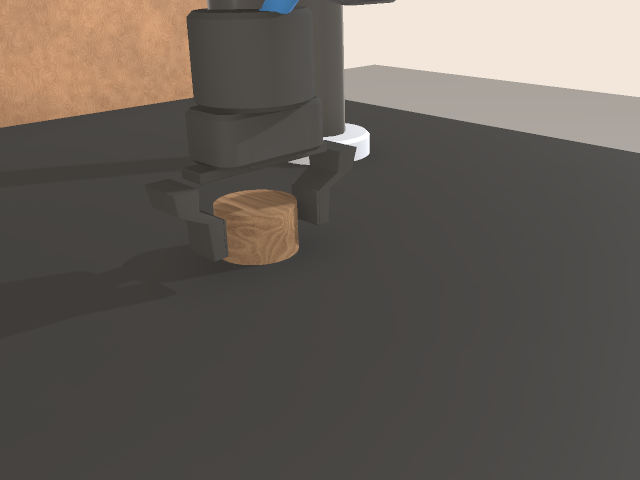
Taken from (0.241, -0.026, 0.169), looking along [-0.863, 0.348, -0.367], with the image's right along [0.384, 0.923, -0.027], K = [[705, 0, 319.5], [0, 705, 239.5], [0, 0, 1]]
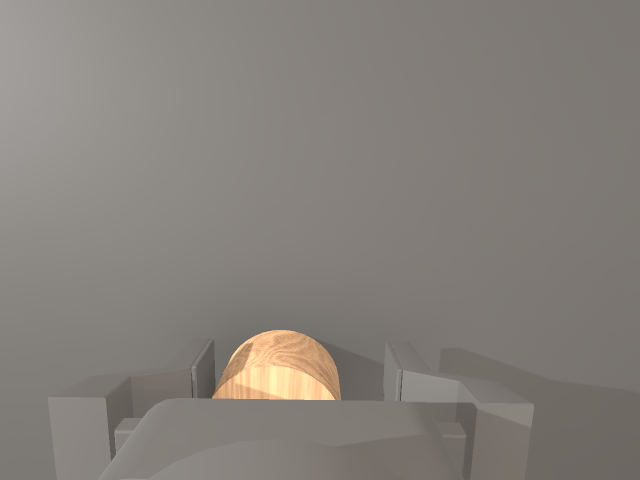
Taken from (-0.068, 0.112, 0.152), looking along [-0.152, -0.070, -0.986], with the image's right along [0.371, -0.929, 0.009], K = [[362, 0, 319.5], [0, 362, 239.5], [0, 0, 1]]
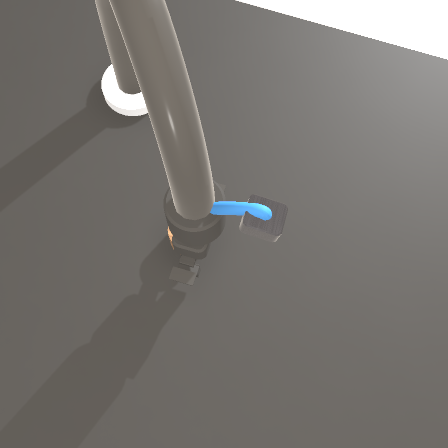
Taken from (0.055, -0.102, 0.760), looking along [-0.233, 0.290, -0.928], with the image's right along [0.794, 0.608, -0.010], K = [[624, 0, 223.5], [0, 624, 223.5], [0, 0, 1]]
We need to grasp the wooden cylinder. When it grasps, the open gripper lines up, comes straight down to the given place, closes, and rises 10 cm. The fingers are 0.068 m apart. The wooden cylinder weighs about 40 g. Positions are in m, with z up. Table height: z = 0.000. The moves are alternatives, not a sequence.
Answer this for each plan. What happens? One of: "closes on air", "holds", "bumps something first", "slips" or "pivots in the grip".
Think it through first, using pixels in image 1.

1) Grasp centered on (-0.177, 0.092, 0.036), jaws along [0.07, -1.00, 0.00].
Open fingertips: (194, 196) and (293, 179)
Their height above the table: 0.036 m
Way in: clear.
Between the pads: nothing. They close 0.004 m short of it.
Answer: closes on air

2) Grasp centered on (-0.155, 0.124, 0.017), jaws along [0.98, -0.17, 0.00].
Open fingertips: (295, 201) and (317, 236)
Their height above the table: 0.017 m
Way in: clear.
The fingers overlap it by 0.014 m from their tips.
They meet a corner or a slope.
That's too steep for friction to hold.
Answer: slips
